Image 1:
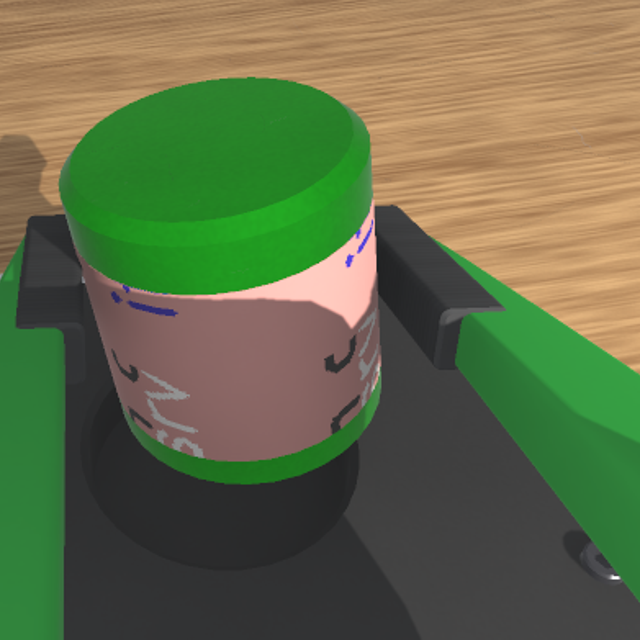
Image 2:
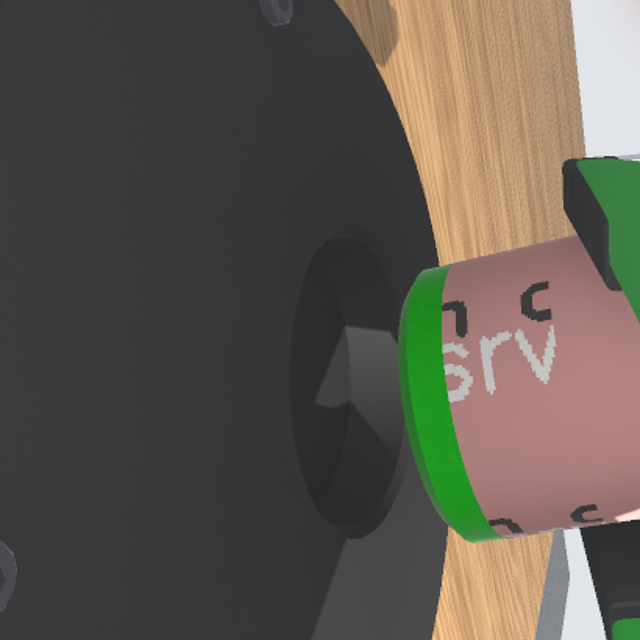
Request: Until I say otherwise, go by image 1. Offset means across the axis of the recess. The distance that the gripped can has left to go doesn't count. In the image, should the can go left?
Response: Yes

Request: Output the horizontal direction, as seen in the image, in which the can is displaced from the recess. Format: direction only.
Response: right

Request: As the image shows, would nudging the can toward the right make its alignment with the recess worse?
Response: Yes

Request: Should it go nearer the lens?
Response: Yes

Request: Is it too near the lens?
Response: No

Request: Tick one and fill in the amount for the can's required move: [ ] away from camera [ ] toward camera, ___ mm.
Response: Toward camera, 1.9 mm

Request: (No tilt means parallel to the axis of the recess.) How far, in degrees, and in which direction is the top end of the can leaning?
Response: 9° to the left

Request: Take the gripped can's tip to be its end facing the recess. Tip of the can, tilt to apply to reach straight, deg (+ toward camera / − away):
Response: -3°
